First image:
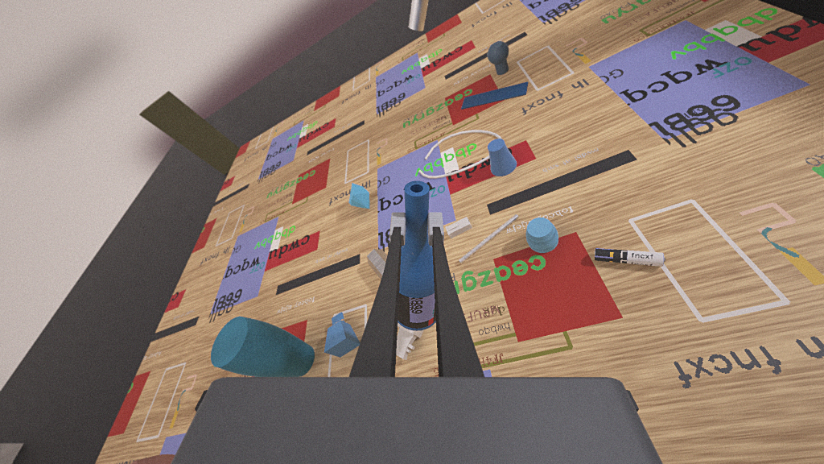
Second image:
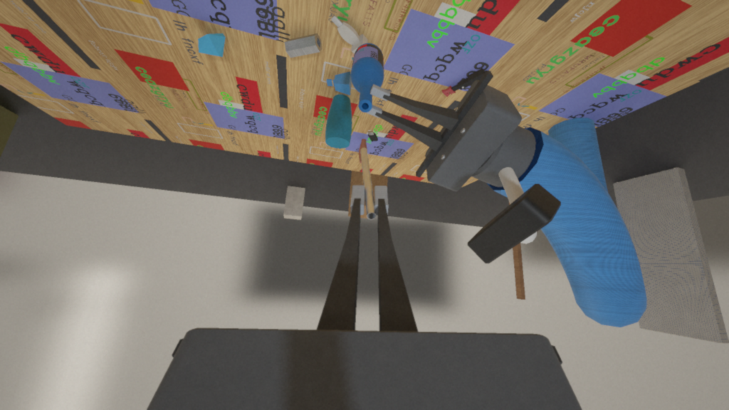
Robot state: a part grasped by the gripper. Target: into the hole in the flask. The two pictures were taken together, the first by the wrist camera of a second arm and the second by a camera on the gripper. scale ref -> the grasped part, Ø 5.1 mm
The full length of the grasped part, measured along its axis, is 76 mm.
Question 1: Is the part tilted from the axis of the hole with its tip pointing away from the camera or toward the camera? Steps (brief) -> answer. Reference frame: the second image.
If it were straight, the part would be seen about 36° from end-on
It's seen about 27° from end-on
Its rear end leans 36 - 27 = 9° toward the camera, so its tip points away from the camera
=> away
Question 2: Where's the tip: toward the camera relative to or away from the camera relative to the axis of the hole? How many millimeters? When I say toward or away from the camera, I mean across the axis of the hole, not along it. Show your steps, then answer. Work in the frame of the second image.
The second image: tip at x=363, y=150, hole at x=365, y=106
The first image: tip at x=416, y=28, hole at x=416, y=188
Let g be the gap along the axis, d the offset away from the second image's camera, and s the offset to the right in the second image
s ≈ 1.3 mm
In the second image it looks 31.9 mm out along the axis: 0.46 g + 0.89 d = 31.9
In the first image it looks 53.2 mm out along the axis: 0.79 g - 0.18 d - 0.58 s = 53.2
Solving: g = 68.4 mm, d = 0.5 mm
=> away, 0.5 mm
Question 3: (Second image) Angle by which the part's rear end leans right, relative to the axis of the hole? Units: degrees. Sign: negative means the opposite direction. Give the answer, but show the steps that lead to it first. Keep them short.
Tip at x=363, y=150
50 mm back along its center line: x=368, y=188
If it were straight, that would be at x=360, y=198
The difference has a component of 6.7 px right
At about 1.6 px/mm, that's 6.7 / 1.6 = 4.2 mm
Its rear end leans asin(4.2 / 50) = 5° that way, so its tip points left
=> 5
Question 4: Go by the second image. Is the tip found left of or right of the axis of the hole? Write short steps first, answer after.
Tip at x=363, y=150, hole at x=365, y=106
Gap along the axis ≈ 68.2 mm
Pushed straight in, it lands at x=366, y=107
Its miss has a component of 1.4 px right
Scale that way ≈ 1.06 px/mm
Offset = 1.4 / 1.06 = 1.3 mm
=> right
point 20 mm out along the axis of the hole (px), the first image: x=416, y=153
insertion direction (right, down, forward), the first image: [0.00, 0.70, 0.71]
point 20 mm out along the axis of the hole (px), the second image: x=364, y=117
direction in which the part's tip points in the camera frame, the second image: [-0.07, -0.62, 0.78]
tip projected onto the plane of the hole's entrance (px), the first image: x=416, y=190
